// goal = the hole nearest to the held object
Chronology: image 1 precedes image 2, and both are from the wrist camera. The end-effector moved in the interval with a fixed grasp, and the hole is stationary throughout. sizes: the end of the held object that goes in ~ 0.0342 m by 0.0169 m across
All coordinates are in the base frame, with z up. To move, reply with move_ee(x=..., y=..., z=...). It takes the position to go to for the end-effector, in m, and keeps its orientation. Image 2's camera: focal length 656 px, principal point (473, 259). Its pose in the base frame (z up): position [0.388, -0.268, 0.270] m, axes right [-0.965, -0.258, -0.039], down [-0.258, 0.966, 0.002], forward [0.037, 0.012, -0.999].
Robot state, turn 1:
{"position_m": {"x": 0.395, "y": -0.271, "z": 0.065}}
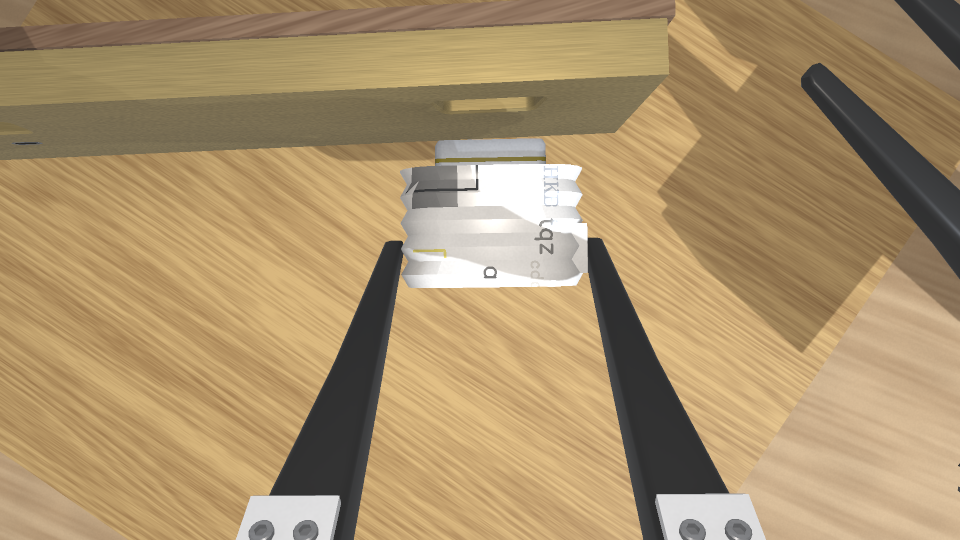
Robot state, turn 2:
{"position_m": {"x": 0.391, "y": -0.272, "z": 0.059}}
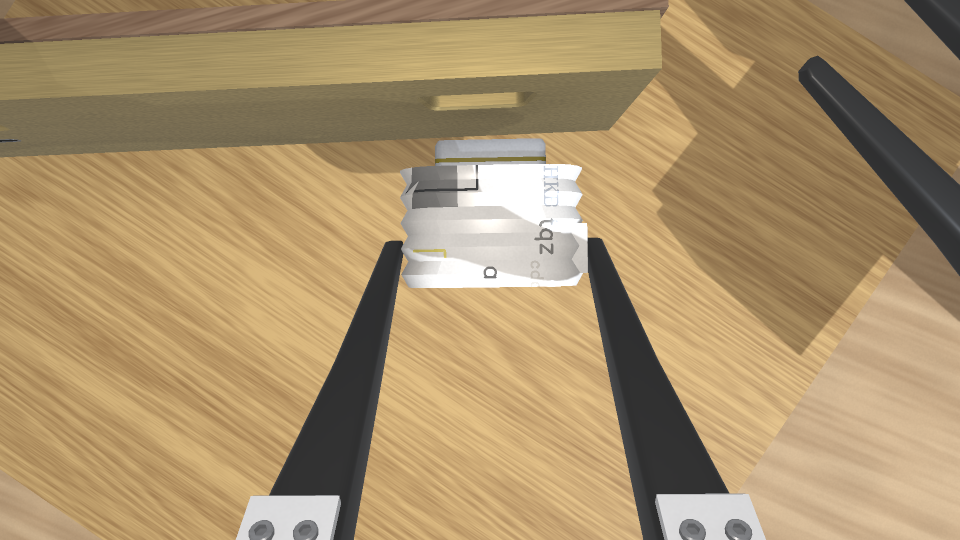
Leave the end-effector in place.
move_ee(x=0.391, y=-0.272, z=0.059)
